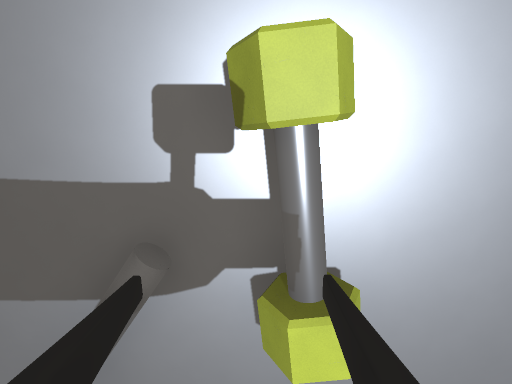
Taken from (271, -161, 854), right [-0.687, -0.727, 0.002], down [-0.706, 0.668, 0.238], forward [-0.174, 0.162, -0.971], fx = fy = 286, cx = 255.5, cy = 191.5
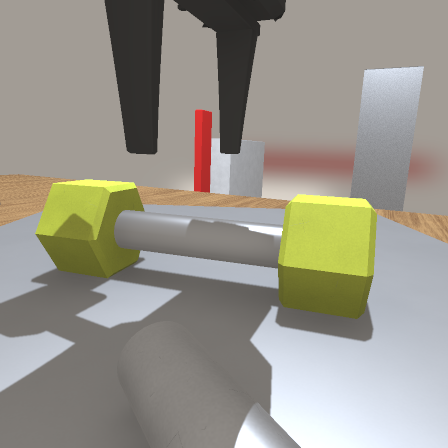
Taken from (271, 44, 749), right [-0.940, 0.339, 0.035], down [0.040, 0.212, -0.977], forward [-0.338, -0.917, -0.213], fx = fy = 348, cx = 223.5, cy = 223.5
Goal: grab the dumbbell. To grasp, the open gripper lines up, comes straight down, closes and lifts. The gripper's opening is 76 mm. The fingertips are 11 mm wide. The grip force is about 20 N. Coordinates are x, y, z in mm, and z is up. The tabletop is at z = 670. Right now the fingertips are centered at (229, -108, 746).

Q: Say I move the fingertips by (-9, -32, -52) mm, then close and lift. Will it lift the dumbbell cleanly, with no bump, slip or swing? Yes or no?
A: Yes

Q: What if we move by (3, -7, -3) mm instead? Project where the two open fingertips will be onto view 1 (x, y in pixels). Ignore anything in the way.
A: (150, 268) and (329, 267)

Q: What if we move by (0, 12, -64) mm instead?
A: (168, 242) and (286, 241)

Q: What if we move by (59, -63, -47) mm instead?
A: (172, 83) and (321, 83)

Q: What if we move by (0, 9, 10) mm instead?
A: (117, 313) and (311, 313)
